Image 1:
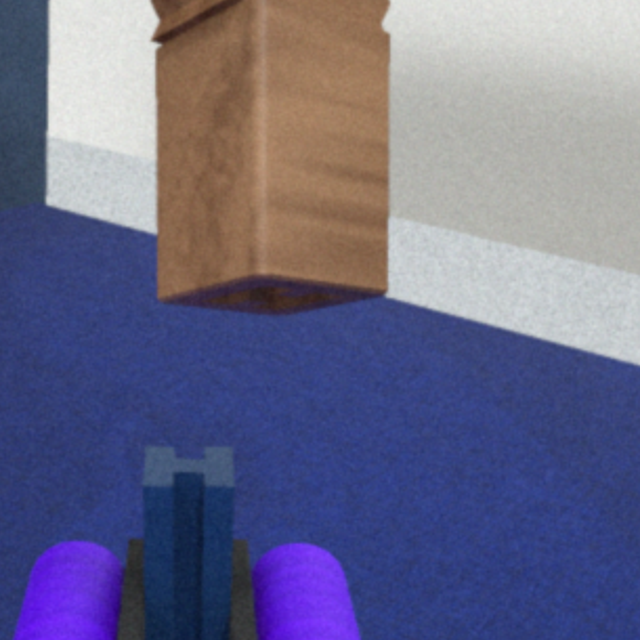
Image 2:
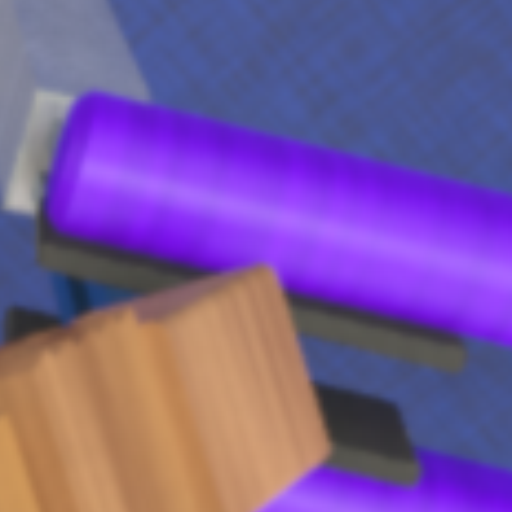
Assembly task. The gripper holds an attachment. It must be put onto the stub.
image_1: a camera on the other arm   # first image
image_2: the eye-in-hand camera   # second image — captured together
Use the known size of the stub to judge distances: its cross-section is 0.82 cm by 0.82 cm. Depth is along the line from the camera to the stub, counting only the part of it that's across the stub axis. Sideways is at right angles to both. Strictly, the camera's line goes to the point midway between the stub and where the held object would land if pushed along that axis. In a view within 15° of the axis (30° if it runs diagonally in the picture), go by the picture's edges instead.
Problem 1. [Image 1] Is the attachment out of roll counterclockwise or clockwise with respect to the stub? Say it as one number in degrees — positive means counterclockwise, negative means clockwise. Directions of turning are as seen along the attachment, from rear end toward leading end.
37
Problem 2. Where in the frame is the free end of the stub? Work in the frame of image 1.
(189, 465)
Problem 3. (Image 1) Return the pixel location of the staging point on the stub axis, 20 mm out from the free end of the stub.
(191, 248)
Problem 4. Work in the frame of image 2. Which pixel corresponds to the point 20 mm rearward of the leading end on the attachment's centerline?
(99, 452)
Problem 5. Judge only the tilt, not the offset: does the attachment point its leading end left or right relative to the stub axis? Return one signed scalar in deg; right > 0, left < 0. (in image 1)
2
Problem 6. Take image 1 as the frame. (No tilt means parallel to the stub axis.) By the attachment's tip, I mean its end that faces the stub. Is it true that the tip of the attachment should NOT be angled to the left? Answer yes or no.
no
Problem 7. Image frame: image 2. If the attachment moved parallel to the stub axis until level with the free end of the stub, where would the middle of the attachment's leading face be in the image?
(179, 314)
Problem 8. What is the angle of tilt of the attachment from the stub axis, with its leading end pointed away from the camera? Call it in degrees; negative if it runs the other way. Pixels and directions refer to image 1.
-28
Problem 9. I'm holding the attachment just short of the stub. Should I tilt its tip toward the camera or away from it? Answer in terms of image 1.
Away from the camera.
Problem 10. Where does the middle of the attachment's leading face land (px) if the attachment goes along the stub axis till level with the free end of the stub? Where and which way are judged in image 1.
(263, 465)
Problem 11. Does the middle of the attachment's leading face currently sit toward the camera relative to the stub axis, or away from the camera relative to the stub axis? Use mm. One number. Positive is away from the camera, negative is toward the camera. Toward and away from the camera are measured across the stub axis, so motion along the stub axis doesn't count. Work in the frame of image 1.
0
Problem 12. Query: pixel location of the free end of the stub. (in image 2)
(155, 397)
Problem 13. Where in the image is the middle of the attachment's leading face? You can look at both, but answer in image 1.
(271, 298)
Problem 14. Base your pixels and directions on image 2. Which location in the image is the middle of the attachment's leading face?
(206, 385)
